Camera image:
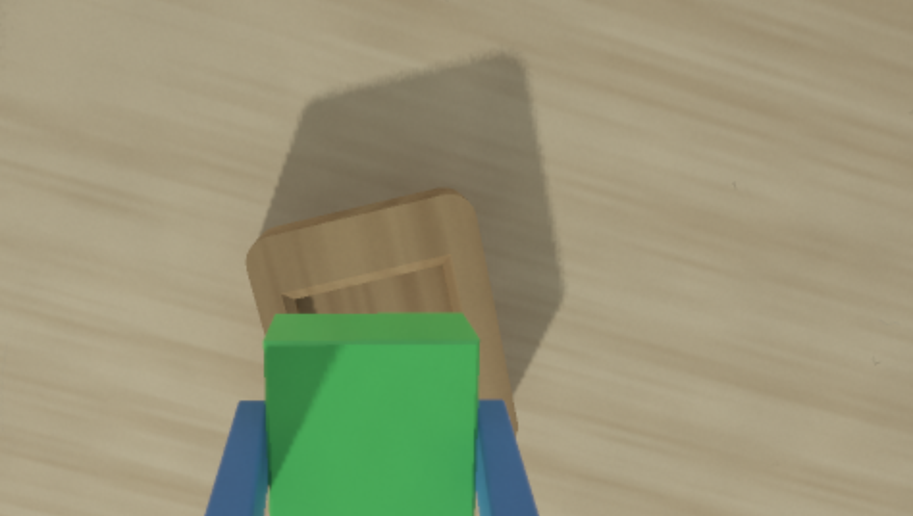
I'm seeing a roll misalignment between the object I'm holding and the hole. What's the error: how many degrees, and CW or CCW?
13° CW
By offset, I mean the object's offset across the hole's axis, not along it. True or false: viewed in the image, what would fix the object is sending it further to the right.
True
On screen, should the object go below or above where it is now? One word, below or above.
below
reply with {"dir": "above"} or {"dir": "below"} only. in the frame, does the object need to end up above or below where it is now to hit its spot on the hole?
{"dir": "below"}
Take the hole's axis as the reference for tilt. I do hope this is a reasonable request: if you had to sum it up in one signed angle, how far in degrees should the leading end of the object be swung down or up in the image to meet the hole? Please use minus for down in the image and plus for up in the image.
+2°
